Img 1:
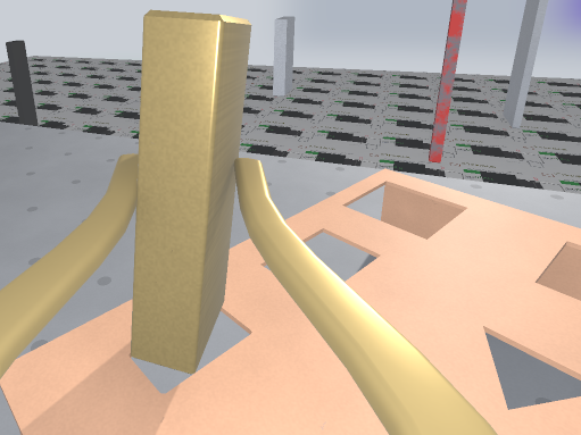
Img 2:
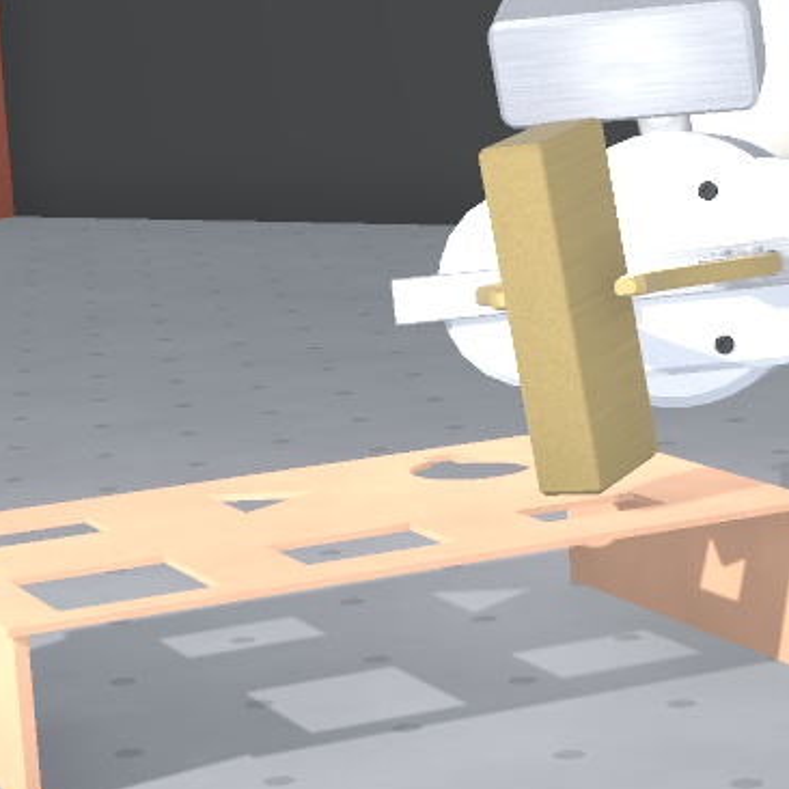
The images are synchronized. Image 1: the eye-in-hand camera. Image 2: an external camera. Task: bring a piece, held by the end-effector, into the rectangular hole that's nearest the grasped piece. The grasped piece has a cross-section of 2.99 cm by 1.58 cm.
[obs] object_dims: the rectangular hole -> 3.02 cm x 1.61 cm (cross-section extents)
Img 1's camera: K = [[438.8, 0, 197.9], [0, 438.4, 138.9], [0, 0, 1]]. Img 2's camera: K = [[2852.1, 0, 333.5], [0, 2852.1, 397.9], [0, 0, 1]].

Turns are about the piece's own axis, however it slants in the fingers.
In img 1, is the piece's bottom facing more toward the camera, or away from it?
Away
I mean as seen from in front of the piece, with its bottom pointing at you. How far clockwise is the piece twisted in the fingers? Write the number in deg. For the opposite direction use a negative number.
-17
